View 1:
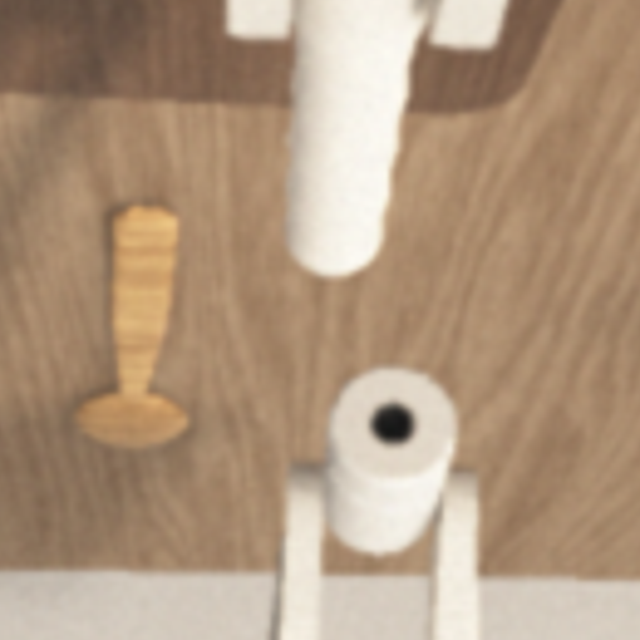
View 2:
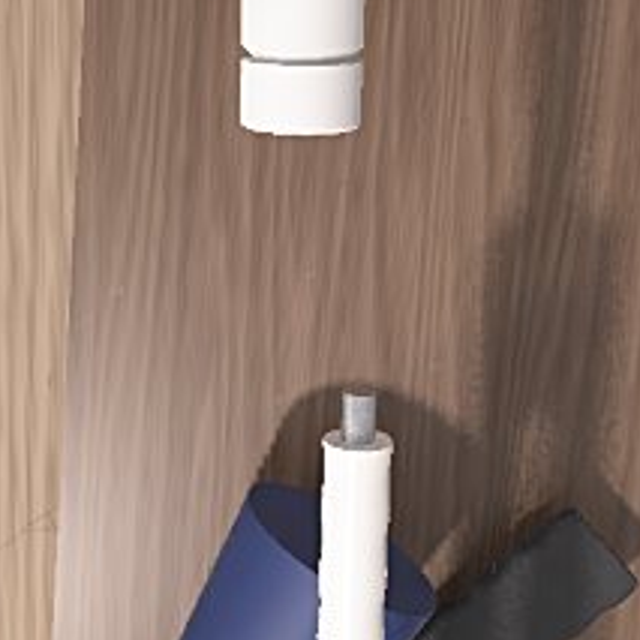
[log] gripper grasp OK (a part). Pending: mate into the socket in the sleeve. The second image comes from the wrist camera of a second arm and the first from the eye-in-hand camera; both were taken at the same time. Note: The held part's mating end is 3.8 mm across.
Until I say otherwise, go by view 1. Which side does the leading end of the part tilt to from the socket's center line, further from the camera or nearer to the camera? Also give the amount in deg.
further, 2.3°

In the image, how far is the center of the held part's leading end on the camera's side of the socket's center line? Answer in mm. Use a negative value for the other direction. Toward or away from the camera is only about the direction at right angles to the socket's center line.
-2.5
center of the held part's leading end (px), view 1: (329, 255)
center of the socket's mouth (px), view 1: (393, 424)
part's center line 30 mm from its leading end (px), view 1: (348, 84)
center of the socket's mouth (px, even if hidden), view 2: (300, 125)
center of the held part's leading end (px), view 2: (359, 391)
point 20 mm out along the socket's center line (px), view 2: (295, 314)
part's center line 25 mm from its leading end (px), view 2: (352, 599)
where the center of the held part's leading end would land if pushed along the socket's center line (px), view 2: (370, 122)
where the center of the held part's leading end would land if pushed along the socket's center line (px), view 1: (316, 387)

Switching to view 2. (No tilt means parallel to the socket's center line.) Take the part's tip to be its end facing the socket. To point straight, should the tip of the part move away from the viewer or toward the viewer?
toward

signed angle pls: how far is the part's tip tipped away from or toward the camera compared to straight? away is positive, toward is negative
+2.3°

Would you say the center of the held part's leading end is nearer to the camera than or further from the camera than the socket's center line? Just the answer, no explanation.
further
